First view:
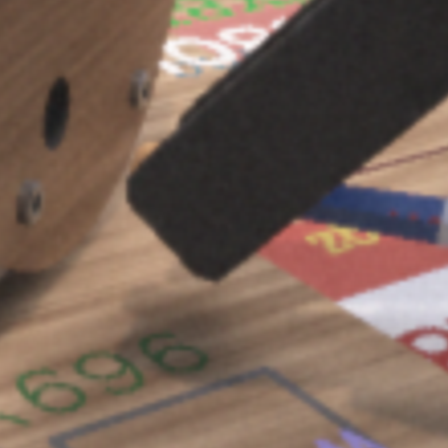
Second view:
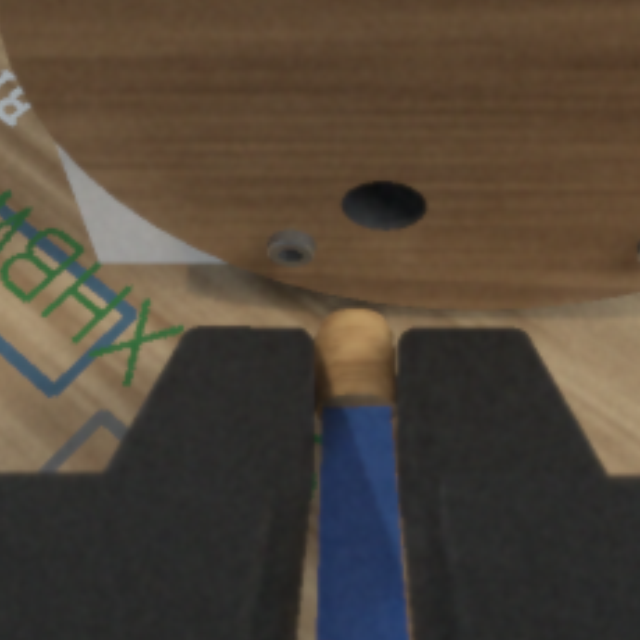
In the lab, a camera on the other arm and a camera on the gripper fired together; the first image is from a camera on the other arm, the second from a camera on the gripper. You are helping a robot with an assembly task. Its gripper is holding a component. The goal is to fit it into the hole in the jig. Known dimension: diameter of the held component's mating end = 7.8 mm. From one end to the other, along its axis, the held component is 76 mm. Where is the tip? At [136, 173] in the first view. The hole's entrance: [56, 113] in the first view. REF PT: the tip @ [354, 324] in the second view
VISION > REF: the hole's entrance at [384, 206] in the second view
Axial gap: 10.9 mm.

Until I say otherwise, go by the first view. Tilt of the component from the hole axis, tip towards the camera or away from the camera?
towards
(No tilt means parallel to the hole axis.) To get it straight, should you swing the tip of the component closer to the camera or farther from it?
farther
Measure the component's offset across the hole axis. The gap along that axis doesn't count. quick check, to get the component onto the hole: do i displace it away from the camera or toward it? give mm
away from the camera, 1 mm
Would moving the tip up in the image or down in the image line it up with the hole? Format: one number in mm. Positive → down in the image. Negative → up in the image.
-5
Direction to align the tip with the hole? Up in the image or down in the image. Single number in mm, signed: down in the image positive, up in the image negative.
-5
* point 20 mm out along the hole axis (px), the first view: [222, 139]
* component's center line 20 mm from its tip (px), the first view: [309, 200]
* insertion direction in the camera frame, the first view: [-0.94, -0.16, 0.30]
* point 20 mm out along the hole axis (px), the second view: [379, 389]
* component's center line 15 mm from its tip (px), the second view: [357, 475]
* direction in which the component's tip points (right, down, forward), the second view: [-0.02, -0.73, 0.68]
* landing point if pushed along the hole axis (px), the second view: [358, 231]
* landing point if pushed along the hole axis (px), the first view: [47, 158]
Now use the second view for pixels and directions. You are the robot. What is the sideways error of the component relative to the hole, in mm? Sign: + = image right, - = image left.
-3 mm
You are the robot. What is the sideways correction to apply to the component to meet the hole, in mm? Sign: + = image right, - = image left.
+3 mm
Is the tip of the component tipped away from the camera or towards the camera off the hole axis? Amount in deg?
1.1° towards
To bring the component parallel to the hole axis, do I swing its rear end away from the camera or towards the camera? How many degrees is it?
1.1° towards
